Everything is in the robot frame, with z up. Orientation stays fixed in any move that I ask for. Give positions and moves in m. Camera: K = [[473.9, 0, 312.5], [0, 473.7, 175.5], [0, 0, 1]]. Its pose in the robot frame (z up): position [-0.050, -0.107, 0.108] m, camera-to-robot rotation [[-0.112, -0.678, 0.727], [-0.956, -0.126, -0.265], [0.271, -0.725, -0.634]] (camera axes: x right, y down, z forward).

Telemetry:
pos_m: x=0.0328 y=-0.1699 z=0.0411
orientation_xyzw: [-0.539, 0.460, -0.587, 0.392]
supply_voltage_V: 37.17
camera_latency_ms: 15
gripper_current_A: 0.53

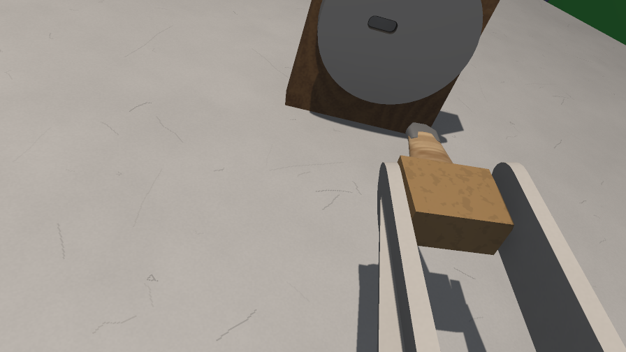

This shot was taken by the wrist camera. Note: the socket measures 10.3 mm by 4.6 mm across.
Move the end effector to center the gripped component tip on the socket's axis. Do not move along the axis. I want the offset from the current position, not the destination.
x=0.0010 y=0.0082 z=0.0071

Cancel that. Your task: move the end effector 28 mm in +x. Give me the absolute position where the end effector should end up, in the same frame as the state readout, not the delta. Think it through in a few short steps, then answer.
Now at x=0.0328 y=-0.1699 z=0.0411
Move by x=0.0280 y=0.0000 z=0.0000
x: 0.0328 + 0.0280 = 0.0608
y: -0.1699 + 0.0000 = -0.1699
z: 0.0411 + 0.0000 = 0.0411
=> x=0.0608 y=-0.1699 z=0.0411
